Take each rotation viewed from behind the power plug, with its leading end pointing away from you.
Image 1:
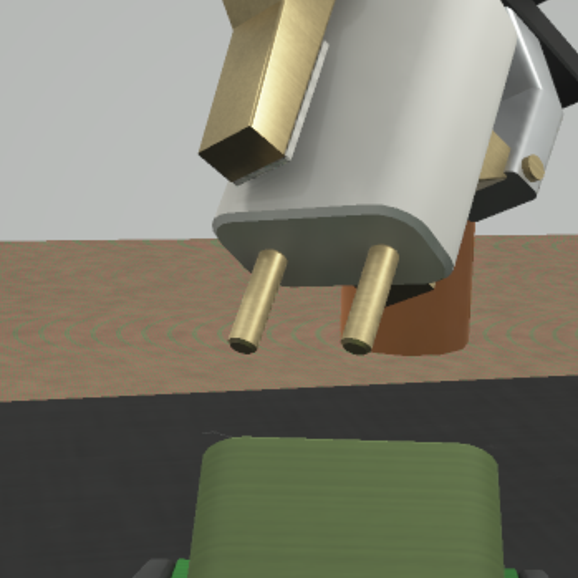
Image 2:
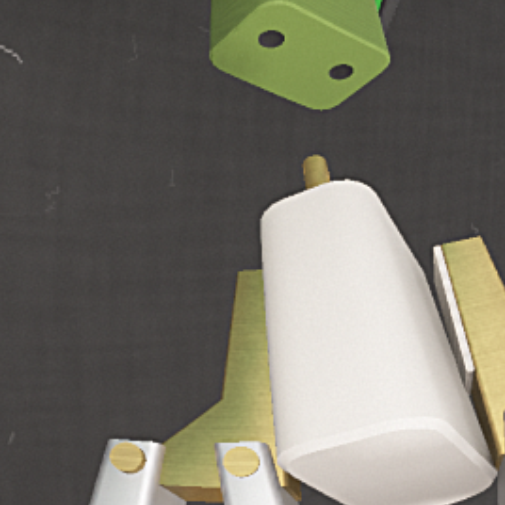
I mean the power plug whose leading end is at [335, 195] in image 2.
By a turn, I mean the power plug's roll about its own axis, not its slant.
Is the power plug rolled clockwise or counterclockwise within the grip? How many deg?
16° counterclockwise
